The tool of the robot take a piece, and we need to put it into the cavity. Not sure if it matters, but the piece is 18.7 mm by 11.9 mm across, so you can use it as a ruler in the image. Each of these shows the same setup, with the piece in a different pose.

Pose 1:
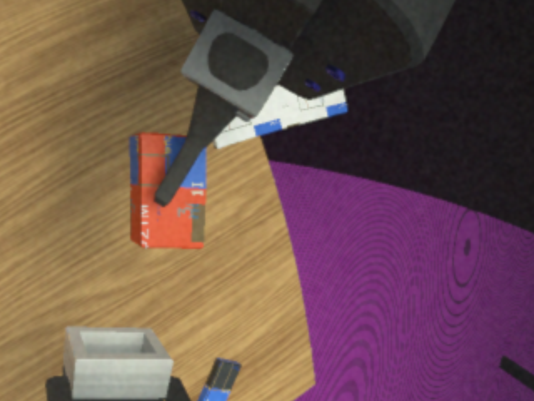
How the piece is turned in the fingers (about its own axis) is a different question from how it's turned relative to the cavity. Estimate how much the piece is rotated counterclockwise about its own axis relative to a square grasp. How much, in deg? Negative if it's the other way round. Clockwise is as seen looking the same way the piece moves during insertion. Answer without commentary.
+28
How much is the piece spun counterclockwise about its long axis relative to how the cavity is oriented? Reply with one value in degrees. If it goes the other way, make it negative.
0
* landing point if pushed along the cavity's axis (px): x=153, y=336

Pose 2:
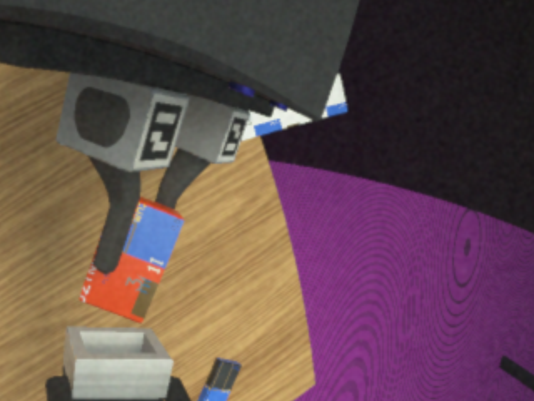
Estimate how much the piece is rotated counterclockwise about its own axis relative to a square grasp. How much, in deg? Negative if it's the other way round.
+29
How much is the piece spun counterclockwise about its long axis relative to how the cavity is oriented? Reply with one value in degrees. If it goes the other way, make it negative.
-15
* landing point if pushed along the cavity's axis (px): x=106, y=341

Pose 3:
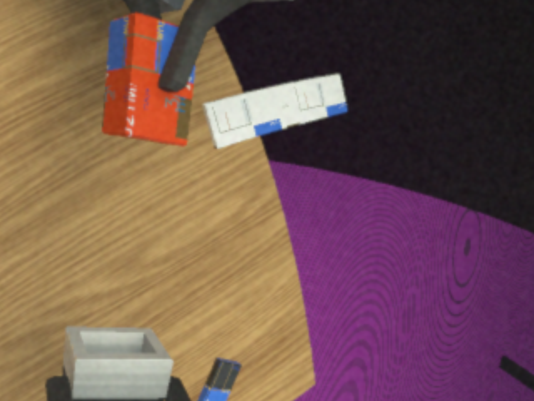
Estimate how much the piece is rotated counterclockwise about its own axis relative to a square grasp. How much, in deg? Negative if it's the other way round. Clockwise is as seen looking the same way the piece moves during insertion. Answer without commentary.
0
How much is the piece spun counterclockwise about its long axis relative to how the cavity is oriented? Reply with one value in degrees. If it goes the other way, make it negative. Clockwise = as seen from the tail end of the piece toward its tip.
+17
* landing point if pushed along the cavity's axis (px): x=123, y=344

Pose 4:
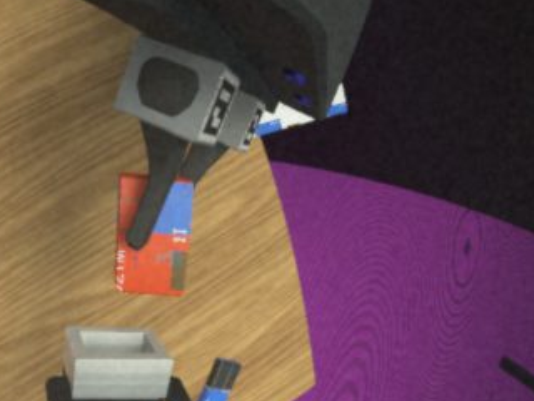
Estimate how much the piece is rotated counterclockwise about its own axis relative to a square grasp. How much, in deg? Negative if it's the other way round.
+28
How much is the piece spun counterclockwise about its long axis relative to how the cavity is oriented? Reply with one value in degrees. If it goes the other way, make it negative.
-11
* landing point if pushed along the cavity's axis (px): x=139, y=344

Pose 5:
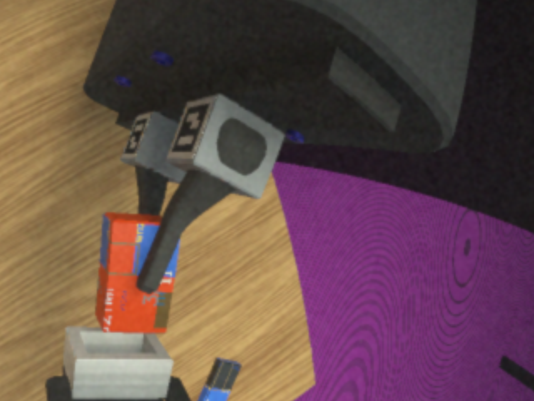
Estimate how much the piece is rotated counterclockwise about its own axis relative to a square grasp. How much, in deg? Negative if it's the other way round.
0
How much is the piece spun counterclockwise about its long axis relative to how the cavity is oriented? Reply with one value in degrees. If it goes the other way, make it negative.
0
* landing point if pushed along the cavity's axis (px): x=126, y=343

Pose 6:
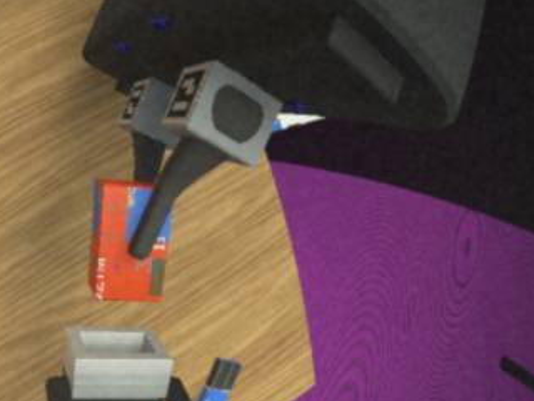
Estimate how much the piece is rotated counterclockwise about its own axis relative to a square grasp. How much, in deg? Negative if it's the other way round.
0
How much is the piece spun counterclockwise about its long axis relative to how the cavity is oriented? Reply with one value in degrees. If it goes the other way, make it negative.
0
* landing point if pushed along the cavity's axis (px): x=117, y=342

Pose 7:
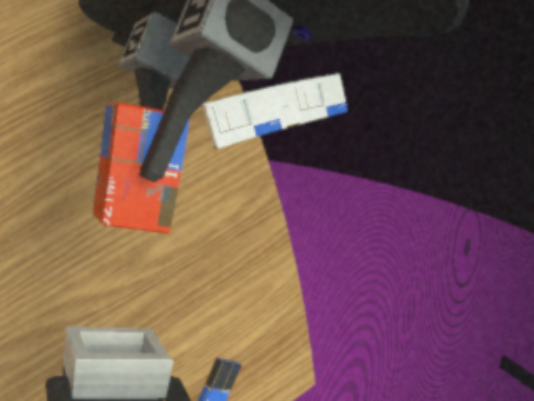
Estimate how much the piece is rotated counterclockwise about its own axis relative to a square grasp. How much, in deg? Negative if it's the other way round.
0
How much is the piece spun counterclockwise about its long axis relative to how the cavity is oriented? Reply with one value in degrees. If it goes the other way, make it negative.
+2
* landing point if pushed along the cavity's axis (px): x=117, y=342

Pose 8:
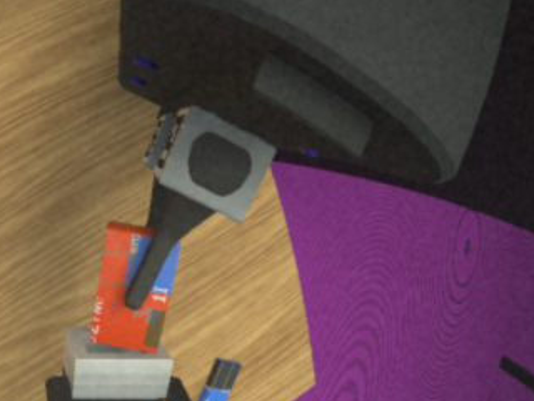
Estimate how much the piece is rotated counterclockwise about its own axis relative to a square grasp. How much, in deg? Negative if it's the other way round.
0
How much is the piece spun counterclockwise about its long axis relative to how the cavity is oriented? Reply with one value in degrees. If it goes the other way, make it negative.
-14
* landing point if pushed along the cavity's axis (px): x=120, y=352
